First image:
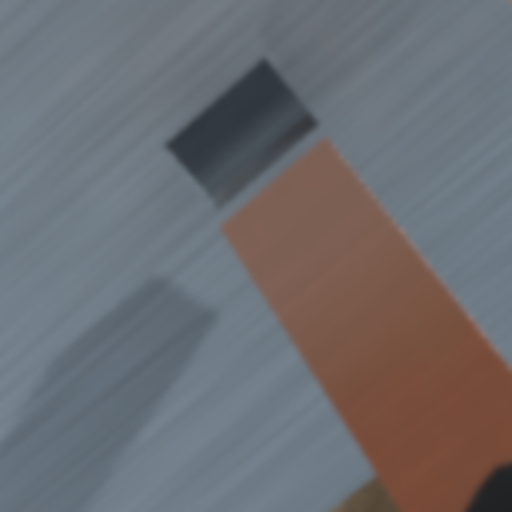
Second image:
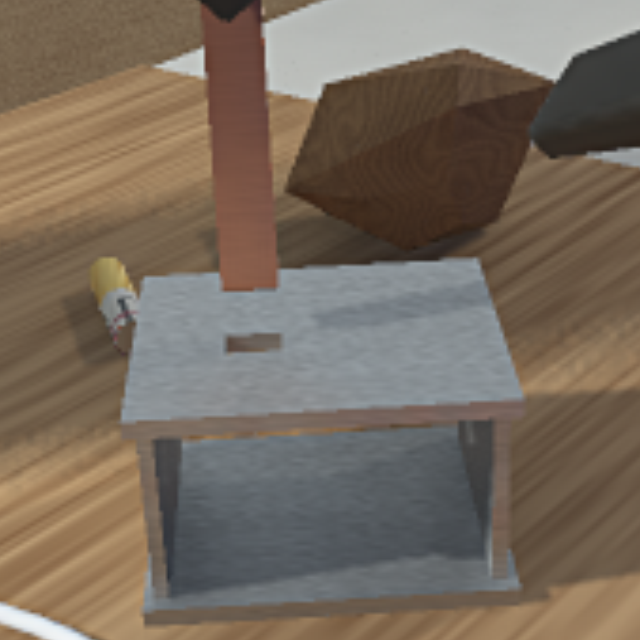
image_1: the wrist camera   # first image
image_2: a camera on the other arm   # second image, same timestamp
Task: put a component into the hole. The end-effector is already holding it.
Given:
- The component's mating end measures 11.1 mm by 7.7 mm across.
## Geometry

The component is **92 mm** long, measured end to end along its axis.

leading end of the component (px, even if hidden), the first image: (295,209)
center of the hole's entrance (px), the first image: (240,135)
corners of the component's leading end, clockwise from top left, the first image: (225,224), (322,142), (365,195), (270,274)
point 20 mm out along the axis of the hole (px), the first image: (292,213)
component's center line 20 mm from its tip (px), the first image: (377,323)
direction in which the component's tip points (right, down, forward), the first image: [-0.19, -0.61, 0.77]
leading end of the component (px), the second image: (250,286)
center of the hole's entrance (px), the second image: (253,342)
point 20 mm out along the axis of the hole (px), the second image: (247,248)
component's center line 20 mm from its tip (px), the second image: (243,185)
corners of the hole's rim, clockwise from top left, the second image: (225,335), (282,332), (282,350), (224,353)
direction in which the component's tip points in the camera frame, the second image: [0.05, 0.95, 0.32]
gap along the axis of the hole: 10.4 mm
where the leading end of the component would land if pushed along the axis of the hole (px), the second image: (254,333)
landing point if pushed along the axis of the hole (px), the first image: (269,170)
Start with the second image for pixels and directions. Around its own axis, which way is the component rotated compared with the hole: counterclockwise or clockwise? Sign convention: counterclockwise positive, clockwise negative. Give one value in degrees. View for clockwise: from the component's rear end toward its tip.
0
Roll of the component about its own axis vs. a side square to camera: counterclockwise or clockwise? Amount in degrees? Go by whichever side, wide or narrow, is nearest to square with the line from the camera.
Hard to tell from this view: probably between 18 deg clockwise and 14 deg counterclockwise. I'd look again from closer, or from another side.
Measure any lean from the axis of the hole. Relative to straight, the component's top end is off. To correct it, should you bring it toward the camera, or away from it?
toward
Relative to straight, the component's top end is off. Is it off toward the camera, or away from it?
away
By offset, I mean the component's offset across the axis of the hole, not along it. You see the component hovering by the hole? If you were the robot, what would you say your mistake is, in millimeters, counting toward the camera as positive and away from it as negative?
-4.1 mm
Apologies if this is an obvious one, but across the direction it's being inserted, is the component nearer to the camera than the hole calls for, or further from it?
further
